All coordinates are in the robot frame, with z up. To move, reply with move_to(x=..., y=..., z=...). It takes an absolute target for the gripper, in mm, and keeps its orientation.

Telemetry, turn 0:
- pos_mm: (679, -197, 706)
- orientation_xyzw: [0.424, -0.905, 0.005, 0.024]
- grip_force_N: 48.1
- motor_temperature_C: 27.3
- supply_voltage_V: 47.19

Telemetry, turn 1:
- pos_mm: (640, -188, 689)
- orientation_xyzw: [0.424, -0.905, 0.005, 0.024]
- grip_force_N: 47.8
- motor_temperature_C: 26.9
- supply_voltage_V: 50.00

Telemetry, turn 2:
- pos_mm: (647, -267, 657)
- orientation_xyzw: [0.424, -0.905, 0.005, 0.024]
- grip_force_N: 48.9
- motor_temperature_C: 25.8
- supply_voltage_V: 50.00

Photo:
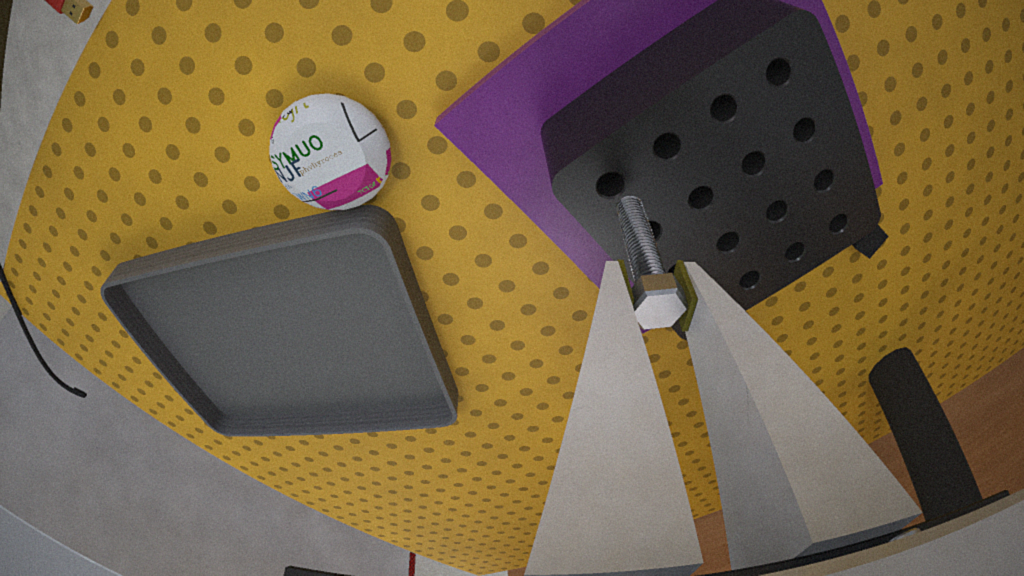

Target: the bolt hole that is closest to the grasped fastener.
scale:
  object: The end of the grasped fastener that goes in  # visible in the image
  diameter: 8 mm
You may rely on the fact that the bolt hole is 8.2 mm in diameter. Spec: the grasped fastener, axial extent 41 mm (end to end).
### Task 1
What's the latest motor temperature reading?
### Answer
25.8 C

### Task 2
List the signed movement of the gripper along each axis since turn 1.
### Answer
(7, -79, -32)

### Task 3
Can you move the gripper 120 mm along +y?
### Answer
move_to(x=647, y=-147, z=657)

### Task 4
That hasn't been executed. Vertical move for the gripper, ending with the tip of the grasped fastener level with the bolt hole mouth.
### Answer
move_to(x=647, y=-267, z=650)
